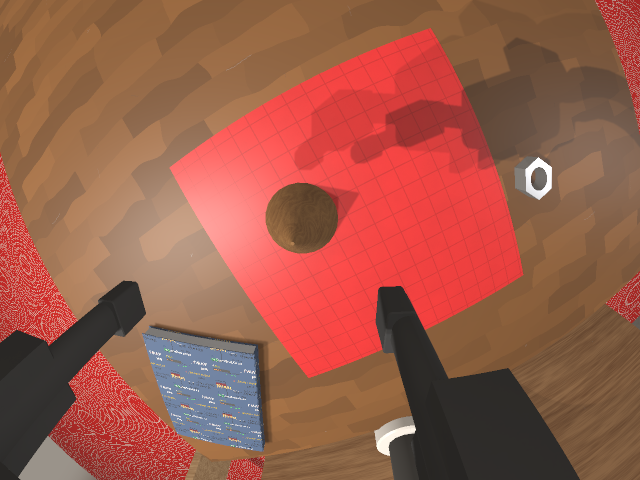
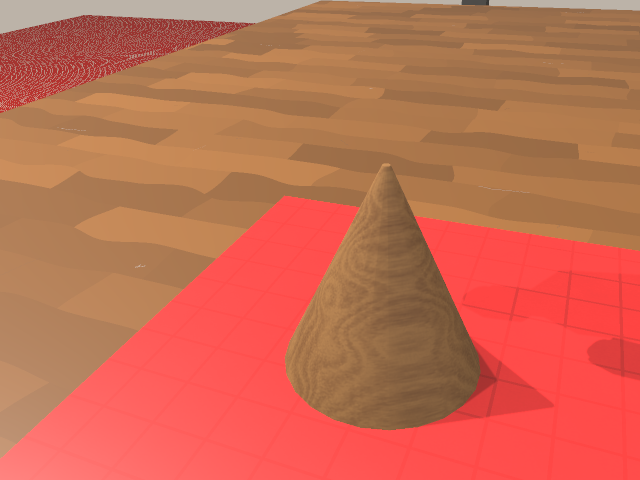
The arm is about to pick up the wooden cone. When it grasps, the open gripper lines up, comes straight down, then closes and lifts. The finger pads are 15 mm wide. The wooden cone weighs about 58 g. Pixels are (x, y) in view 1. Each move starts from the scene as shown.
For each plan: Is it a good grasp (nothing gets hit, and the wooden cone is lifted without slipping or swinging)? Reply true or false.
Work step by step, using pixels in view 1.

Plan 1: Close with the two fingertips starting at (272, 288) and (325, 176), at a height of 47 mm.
Way in: clear.
The fingers overlap it by 27 mm from their tips.
Width at the pads: 25 mm
Once gripped, the pads press on it about 25° from head-on.
Weight: about 58 g
Center of mass: (299, 224), 1 mm horizontally from the middle of where it's gripped
The pads can hold that.
Answer: true

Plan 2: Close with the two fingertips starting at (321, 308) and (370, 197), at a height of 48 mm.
Way in: clear.
Between the pads: nothing. They close 23 mm to the side of it.
Answer: false

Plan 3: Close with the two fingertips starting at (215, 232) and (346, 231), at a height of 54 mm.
Way in: clear.
The fingers overlap it by 20 mm from their tips.
Width at the pads: 19 mm
Once gripped, the pads press on it about 25° from head-on.
Weight: about 58 g
Center of mass: (299, 224), 2 mm horizontally from the middle of where it's gripped
The pads can hold that.
Answer: true

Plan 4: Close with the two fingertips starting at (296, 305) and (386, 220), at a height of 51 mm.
Way in: clear.
Between the pads: nothing. They close 24 mm to the side of it.
Answer: false
